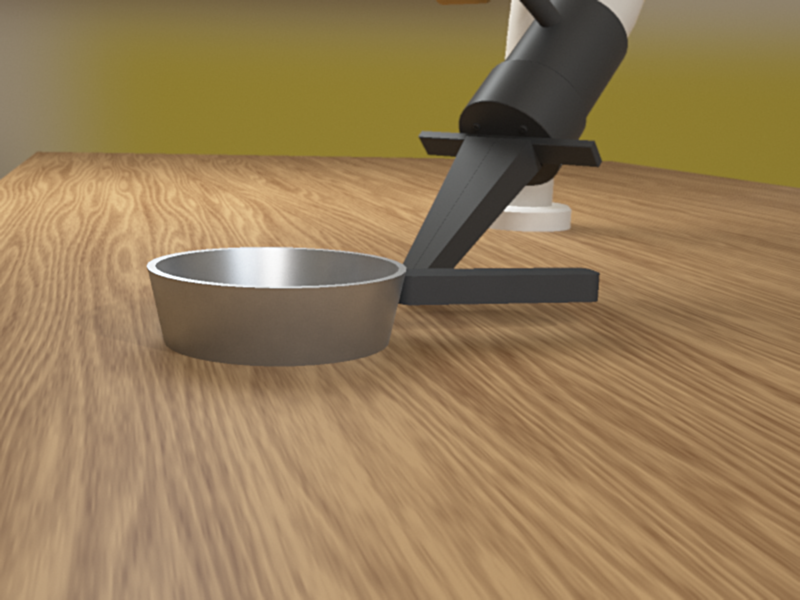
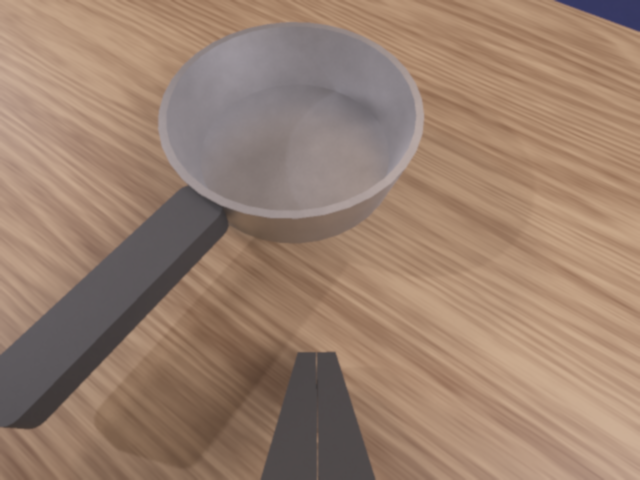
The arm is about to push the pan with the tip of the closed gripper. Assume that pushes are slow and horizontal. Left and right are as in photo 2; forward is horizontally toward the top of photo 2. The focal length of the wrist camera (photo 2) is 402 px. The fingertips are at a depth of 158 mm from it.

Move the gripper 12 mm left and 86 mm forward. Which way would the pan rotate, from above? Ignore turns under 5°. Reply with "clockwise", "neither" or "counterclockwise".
neither

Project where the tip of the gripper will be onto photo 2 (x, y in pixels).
(293, 185)

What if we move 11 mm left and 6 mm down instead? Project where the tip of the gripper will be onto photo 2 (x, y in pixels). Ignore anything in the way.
(290, 367)
